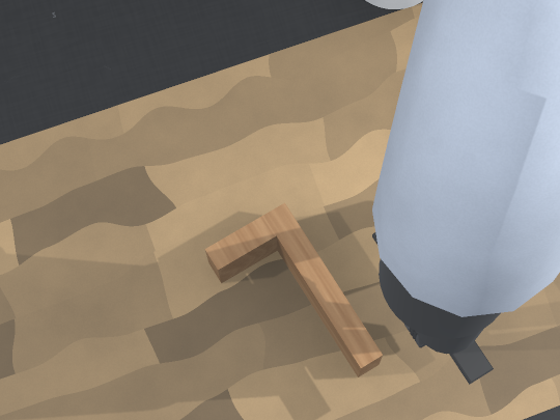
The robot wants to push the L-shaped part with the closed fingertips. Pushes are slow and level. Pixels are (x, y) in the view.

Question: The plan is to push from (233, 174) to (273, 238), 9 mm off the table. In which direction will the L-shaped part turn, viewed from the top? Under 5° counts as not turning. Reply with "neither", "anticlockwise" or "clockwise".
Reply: neither
